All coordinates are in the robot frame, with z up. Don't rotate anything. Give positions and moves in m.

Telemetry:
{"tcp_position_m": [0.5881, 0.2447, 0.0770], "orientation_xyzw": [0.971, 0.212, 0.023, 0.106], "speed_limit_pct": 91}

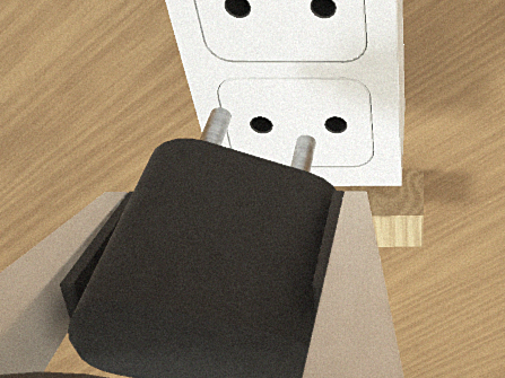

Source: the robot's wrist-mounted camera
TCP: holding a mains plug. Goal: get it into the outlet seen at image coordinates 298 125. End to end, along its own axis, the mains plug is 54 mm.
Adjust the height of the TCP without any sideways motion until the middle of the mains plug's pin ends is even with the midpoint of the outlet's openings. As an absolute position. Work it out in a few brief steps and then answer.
Now at [0.5881, 0.2447, 0.0770]
Move by [0.0000, 0.0000, -0.0181]
x: 0.5881 + 0.0000 = 0.5881
y: 0.2447 + 0.0000 = 0.2447
z: 0.0770 - 0.0181 = 0.0589
Answer: [0.5881, 0.2447, 0.0589]
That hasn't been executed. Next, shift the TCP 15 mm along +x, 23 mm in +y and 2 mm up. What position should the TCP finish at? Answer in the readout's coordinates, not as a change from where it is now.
[0.6031, 0.2677, 0.0790]
